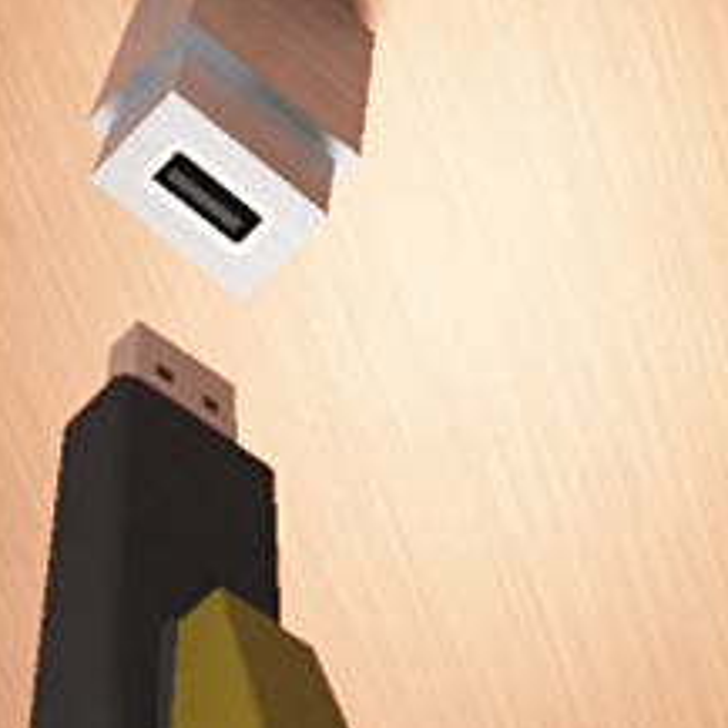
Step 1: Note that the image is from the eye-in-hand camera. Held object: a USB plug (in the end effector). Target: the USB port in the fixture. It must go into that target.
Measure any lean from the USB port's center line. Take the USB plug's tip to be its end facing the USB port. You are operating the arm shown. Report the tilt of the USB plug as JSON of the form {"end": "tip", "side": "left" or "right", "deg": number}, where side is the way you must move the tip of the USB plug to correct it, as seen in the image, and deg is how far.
{"end": "tip", "side": "right", "deg": 7}
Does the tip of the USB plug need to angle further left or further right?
Further right
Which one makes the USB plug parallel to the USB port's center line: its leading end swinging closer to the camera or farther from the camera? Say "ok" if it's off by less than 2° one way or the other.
ok
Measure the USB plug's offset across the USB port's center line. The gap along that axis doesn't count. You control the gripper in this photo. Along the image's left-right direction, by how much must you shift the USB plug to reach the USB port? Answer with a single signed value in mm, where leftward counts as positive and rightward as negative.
+0.8 mm
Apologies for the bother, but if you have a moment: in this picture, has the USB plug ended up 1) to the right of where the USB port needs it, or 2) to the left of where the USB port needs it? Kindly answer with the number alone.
1
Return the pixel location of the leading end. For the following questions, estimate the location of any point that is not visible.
(173, 366)
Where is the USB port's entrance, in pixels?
(208, 198)
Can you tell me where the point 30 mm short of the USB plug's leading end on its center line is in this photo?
(165, 598)
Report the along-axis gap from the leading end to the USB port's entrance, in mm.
31.6 mm
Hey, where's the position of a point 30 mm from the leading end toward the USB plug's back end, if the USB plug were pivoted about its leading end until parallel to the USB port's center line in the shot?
(117, 586)
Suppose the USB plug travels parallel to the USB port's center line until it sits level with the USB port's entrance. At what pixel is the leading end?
(216, 197)
